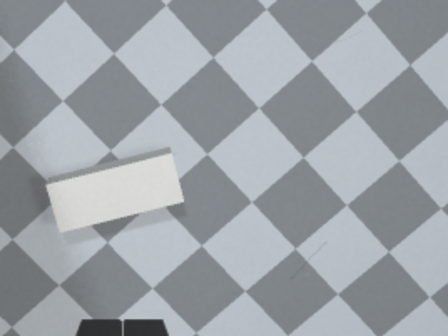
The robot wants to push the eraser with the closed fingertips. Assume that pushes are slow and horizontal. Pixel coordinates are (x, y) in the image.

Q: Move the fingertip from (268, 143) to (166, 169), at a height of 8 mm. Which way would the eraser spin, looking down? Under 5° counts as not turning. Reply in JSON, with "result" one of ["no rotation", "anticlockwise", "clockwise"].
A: {"result": "no rotation"}
